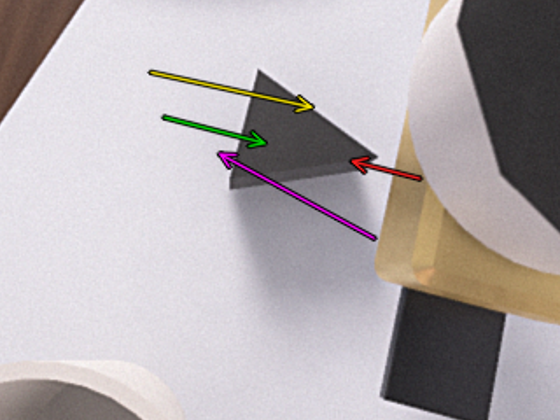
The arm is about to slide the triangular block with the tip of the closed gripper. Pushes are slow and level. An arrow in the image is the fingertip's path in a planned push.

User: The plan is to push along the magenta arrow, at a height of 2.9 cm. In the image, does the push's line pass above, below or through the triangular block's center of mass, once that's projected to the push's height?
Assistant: Below it

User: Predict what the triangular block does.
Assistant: It slides, and turns clockwise by about 30° (seen from above).
